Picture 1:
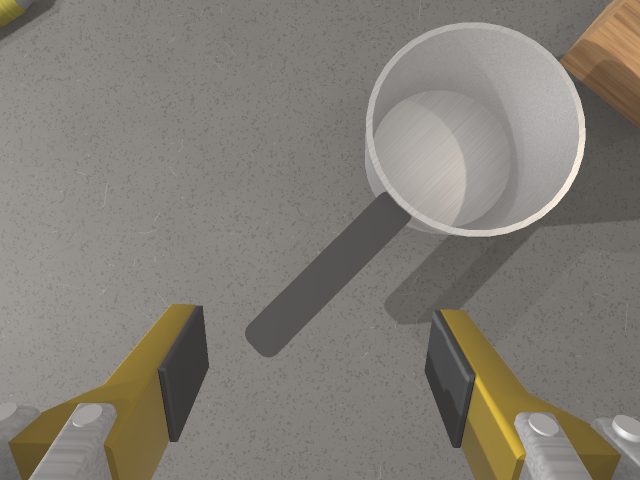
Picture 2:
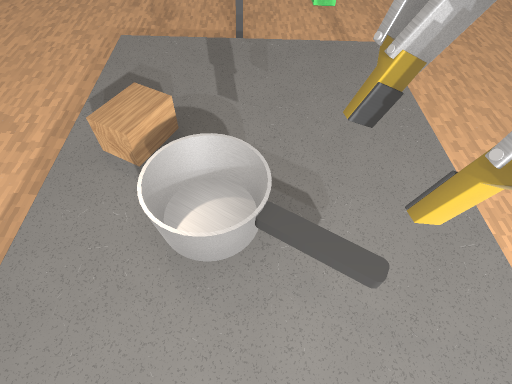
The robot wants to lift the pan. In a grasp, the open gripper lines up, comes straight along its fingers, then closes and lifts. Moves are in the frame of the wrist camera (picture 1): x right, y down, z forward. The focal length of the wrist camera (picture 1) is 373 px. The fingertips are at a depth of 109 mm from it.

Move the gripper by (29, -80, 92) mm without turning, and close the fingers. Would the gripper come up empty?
Yes

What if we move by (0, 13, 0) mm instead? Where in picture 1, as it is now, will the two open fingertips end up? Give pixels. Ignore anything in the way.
(206, 381) and (428, 385)

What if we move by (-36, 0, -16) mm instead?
(44, 353) and (304, 358)

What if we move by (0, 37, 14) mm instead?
(219, 438) and (415, 442)

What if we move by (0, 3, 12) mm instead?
(217, 337) and (417, 341)

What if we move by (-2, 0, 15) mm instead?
(214, 325) and (410, 329)

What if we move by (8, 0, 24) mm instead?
(249, 319) and (431, 323)

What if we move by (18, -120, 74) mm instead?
(289, 53) and (421, 56)

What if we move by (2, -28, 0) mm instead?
(212, 241) and (433, 246)
